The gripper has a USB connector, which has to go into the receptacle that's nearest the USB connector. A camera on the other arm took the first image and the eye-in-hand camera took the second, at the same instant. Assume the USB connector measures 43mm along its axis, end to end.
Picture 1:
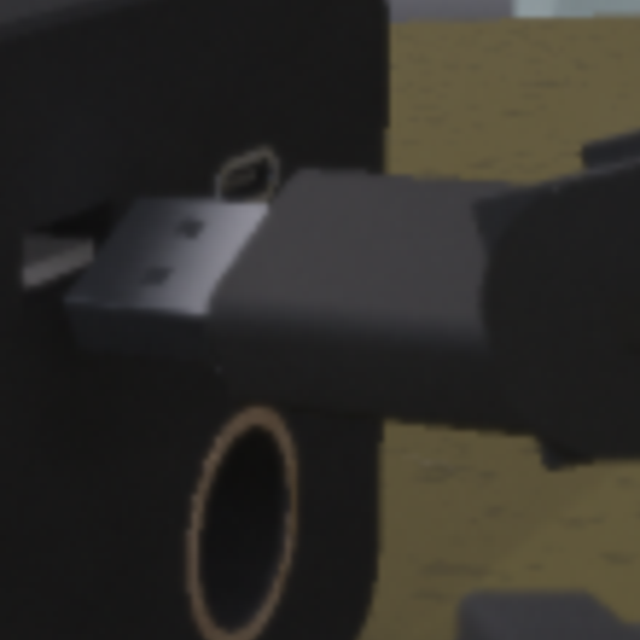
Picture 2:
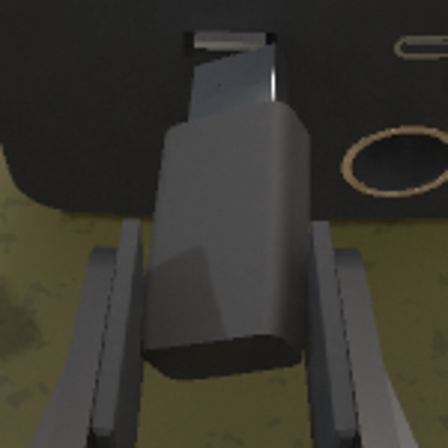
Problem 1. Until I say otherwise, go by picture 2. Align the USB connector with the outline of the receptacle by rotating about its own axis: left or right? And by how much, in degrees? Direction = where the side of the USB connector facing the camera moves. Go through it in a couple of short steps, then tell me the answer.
Across its tip, its midline runs from (201, 75) to (282, 52)
Matched to the receptacle, that would run from (196, 62) to (286, 66)
So it's rolled about 26° left
Answer: Right, 26°
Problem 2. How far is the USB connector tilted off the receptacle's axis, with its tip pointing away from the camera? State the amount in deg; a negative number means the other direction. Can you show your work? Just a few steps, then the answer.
If it were straight, the USB connector would be seen about 48° from end-on
It's seen about 46° from end-on
Its rear end leans 48 - 46 = 2° closer to the camera, so its tip points farther from the camera
Answer: +2
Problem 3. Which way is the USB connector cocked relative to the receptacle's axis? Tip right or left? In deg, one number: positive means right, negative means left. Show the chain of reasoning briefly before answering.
Tip at (241, 64)
30 mm back along its center line: (228, 256)
If it were straight, that would be at (236, 260)
The difference has a component of 8.5 px left
At about 9.08 px/mm, that's 8.5 / 9.08 = 0.9 mm
Its rear end leans asin(0.9 / 30) = 2° that way, so its tip points right
Answer: +2
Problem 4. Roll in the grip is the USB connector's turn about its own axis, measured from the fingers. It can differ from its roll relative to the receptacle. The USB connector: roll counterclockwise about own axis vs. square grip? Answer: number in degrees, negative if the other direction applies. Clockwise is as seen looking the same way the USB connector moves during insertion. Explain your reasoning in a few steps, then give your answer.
Across its tip, its midline runs from (201, 75) to (282, 52)
Square in the fingers, that would run from (196, 62) to (286, 66)
So it's rolled about 26° counterclockwise
Answer: +26
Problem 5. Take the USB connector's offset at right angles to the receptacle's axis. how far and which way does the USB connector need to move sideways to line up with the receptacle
1.6 mm left
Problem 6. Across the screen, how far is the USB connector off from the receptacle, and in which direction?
1.6 mm to the right
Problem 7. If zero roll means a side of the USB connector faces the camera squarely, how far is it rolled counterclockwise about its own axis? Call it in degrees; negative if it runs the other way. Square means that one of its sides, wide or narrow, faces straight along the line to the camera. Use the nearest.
+27
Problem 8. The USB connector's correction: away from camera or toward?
Toward the camera.
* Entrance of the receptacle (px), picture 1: (69, 252)
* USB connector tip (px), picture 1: (108, 272)
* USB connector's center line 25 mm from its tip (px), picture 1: (446, 301)
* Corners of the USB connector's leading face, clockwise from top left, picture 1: (138, 194), (153, 246), (77, 352), (60, 299)
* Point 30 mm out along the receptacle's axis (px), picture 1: (484, 298)
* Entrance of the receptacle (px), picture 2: (229, 45)
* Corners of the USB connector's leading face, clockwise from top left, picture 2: (193, 65), (276, 41), (289, 63), (208, 86)
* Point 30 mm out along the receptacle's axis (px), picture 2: (222, 238)
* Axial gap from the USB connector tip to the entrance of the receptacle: 2.1 mm
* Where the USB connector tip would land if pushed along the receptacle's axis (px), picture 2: (241, 53)
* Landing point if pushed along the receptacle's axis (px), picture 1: (81, 269)
